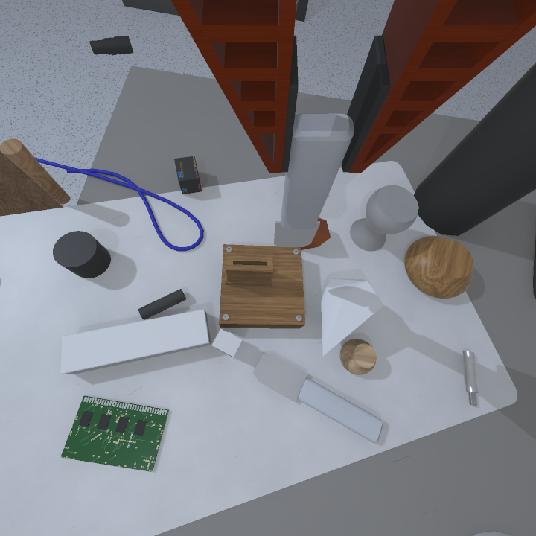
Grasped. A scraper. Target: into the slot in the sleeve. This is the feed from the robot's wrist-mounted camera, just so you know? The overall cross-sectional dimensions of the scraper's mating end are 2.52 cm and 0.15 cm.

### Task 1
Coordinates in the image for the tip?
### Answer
(291, 246)
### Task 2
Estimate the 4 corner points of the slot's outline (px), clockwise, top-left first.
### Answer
(233, 260), (267, 261), (267, 265), (232, 264)
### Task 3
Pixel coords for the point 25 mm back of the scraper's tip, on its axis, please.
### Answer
(294, 233)
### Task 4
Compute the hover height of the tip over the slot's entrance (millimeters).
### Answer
27
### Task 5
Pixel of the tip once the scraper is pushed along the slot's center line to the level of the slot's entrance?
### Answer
(285, 260)
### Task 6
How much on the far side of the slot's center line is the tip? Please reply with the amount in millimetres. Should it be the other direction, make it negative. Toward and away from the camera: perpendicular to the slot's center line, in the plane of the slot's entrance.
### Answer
10
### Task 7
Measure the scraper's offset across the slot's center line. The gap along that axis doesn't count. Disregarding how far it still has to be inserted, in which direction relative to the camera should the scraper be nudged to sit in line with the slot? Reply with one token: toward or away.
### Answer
toward
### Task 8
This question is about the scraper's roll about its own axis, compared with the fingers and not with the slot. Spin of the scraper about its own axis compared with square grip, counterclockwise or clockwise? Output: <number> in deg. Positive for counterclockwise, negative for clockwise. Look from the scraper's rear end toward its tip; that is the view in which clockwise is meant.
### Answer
0
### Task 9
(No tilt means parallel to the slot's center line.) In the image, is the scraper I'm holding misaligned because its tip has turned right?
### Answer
Yes
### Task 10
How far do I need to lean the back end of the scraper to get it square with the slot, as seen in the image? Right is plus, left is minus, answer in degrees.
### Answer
4°
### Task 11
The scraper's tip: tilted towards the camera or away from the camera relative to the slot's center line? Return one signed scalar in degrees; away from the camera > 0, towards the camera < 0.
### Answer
8
